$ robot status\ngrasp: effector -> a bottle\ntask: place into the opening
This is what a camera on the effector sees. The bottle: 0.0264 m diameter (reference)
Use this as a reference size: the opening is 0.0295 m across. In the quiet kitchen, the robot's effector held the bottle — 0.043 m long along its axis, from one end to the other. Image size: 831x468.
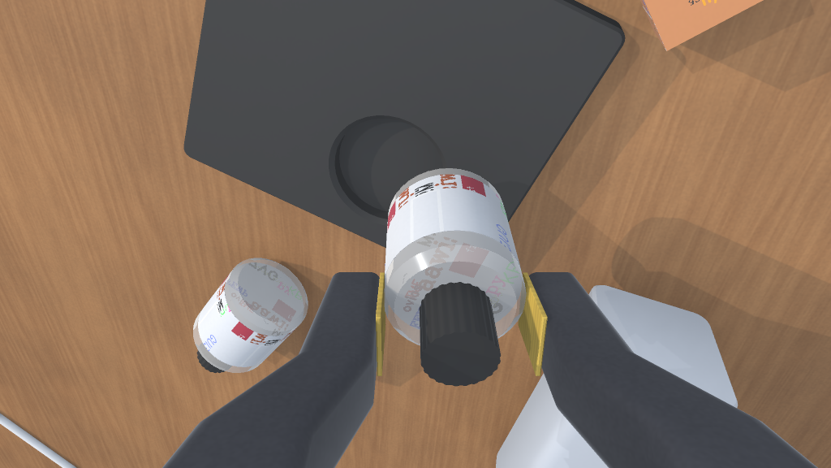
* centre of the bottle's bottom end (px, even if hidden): x=445, y=214
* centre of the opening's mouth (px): x=387, y=174
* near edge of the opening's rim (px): x=405, y=125
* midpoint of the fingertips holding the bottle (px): x=452, y=299
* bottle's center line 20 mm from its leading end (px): x=451, y=270
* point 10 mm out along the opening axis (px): x=377, y=192
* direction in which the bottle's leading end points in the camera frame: [0.00, -0.59, 0.81]
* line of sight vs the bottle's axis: 33.5 degrees
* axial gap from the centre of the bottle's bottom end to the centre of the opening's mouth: 17 mm
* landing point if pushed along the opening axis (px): x=455, y=181

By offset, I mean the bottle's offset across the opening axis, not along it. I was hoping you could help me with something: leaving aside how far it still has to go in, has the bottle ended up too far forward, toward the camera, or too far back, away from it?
forward

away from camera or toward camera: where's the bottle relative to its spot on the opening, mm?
toward camera, 6 mm

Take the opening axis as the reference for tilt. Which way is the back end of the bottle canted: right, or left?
It's canted right.

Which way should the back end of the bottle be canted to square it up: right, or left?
It should be canted left.
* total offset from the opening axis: 18 mm
